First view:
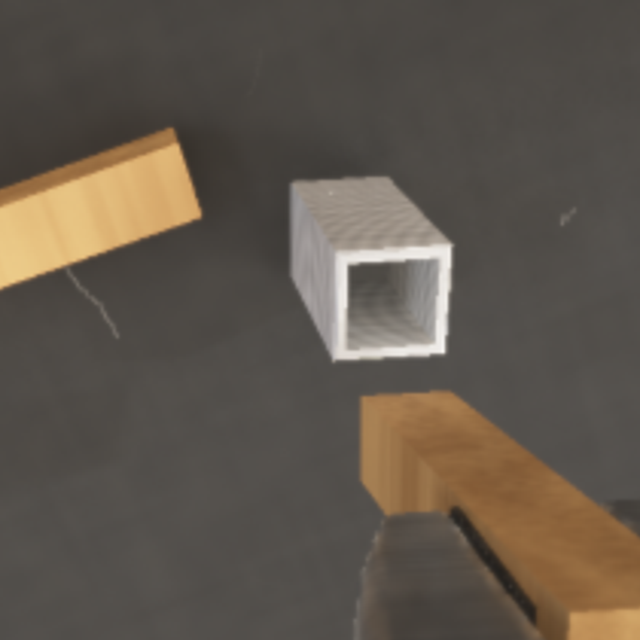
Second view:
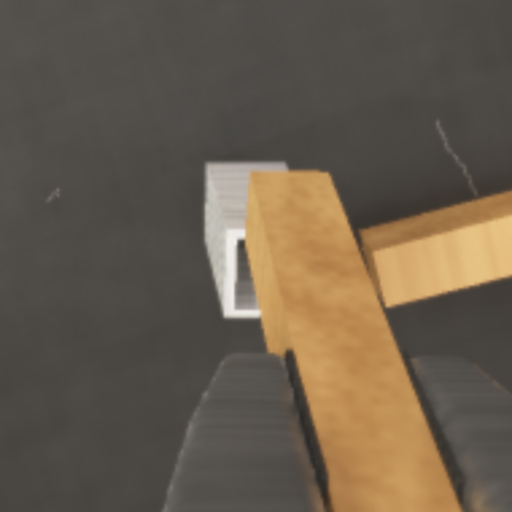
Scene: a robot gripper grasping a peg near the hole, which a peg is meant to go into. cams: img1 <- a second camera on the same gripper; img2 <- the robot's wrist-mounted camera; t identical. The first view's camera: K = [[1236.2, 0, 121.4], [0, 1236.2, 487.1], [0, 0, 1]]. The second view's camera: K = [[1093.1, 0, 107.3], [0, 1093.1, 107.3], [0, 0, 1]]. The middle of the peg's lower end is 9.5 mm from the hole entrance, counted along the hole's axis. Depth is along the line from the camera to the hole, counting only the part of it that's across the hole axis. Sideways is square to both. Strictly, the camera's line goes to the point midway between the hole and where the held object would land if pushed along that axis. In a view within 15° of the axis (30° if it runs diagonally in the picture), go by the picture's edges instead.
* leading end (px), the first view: (405, 436)
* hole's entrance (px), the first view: (392, 304)
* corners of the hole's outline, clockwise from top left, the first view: (347, 263), (440, 257), (434, 344), (345, 350)
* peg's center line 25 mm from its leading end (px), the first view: (462, 494)
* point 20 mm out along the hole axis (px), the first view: (431, 361)
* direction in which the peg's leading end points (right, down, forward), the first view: [-0.03, -0.29, 0.96]
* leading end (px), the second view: (285, 205)
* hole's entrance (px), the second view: (273, 274)
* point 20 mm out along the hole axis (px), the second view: (294, 328)
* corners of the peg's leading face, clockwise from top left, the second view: (249, 170), (328, 171), (320, 240), (244, 238)
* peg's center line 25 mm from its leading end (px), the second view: (314, 302)
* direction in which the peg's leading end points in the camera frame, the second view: [0.01, -0.40, 0.92]
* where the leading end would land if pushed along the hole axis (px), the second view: (275, 186)
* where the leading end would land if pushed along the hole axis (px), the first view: (388, 406)
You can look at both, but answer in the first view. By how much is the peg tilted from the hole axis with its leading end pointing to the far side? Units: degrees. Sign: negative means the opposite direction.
9
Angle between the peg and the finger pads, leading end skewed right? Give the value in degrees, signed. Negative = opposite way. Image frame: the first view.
0
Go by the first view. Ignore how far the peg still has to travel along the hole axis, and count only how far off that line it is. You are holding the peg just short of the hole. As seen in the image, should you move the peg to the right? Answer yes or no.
Yes
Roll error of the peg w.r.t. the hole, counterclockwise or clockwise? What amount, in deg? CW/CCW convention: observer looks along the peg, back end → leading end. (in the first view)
1° clockwise
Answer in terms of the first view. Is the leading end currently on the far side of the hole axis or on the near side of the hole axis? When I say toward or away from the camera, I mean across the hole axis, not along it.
far side
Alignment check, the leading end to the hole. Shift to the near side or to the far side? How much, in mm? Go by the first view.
12.4 mm to the near side
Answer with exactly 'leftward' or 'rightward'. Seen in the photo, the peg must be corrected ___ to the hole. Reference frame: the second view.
leftward
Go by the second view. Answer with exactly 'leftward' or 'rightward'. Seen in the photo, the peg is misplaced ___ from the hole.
rightward
